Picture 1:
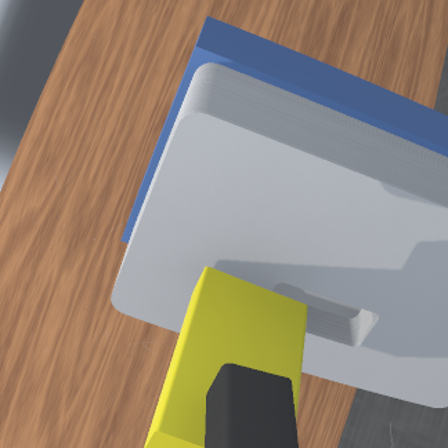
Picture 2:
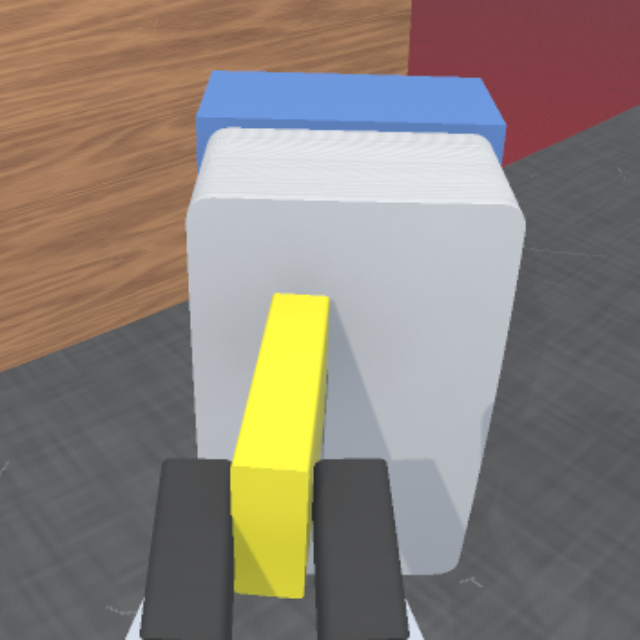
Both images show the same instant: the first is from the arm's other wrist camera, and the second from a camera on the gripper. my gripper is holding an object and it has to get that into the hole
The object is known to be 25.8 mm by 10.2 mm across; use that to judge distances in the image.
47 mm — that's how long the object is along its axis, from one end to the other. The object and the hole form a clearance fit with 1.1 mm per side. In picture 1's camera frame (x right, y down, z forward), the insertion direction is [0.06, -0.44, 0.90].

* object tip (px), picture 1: [249, 300]
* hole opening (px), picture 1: [319, 316]
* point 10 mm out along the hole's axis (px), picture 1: [321, 344]
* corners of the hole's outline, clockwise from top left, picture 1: [277, 280], [381, 315], [357, 348], [257, 316]
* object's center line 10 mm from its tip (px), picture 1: [243, 329]
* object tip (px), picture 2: [299, 355]
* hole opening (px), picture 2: [294, 418]
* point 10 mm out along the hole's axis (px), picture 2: [292, 452]
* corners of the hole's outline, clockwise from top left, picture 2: [263, 362], [328, 364], [322, 468], [262, 466]
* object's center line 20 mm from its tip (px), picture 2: [288, 421]
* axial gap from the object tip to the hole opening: 0.0034 m
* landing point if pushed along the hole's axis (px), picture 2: [300, 344]
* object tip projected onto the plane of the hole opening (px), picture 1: [250, 291]
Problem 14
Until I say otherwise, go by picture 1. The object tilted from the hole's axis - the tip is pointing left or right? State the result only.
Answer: right
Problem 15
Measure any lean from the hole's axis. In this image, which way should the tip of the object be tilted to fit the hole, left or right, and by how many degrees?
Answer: Left, 6 degrees
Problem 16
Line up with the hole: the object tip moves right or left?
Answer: right
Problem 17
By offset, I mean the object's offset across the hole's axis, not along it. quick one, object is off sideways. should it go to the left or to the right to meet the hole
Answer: to the right
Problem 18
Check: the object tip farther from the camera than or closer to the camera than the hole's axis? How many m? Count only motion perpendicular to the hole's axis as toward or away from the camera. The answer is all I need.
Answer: 0.0085 m closer
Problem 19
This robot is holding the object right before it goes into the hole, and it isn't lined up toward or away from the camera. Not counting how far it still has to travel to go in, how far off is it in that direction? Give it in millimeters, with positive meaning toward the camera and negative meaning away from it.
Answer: +8.5 mm
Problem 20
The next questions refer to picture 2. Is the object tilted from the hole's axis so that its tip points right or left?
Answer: right
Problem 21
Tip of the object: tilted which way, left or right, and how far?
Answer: 4° to the right
